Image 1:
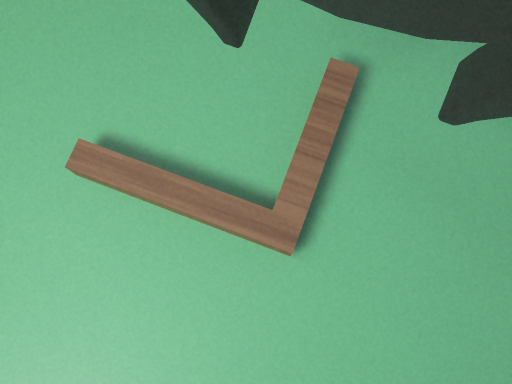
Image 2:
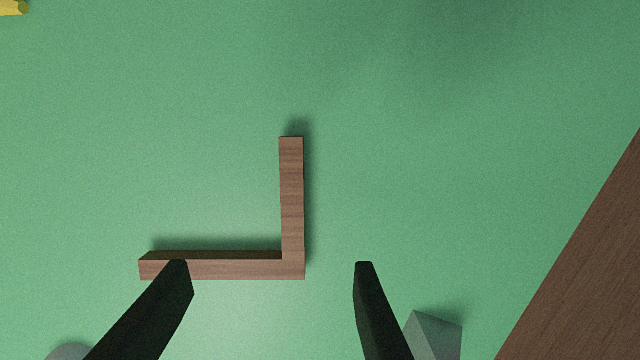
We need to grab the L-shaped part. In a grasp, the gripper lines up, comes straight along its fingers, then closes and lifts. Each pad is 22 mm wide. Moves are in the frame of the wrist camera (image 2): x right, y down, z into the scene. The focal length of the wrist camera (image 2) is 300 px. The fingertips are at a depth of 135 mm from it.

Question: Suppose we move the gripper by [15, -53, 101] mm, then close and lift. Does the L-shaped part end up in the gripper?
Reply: Yes.
